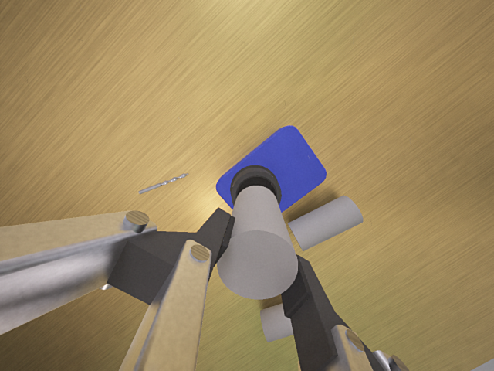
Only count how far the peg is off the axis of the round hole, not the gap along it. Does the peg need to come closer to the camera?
Yes.
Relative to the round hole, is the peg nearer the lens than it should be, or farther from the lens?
Farther
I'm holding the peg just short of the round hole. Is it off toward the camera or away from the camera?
It's off away from the camera.
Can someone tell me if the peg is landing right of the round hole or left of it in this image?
It's landing left of it.
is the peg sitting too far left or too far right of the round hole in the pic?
too far left
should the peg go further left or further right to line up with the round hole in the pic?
further right
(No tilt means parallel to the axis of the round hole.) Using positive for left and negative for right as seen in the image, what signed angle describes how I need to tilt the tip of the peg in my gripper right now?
5°
